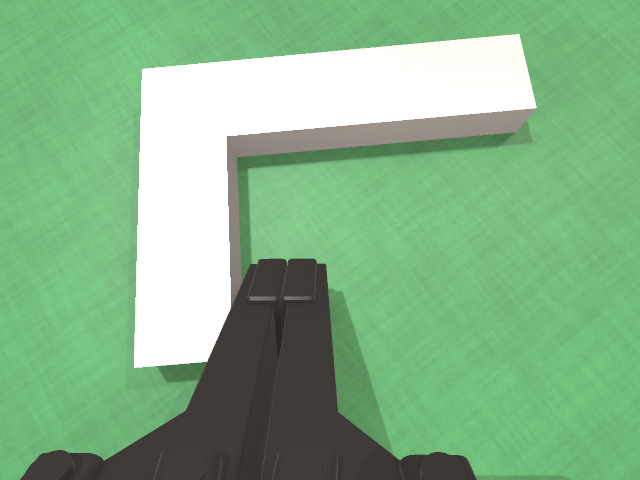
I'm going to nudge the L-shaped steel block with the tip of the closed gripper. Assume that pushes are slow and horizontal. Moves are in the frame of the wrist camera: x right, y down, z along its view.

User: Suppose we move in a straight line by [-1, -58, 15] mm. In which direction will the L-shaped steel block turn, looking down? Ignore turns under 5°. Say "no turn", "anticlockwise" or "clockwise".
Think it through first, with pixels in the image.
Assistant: The push goes from [290, 299] to [289, 72].
In the image, it goes mostly up.
The center of mass is at [286, 150].
The push's line passes through the center of mass.
Pushing up, through the center of mass, slides it with almost no turn.
Answer: no turn
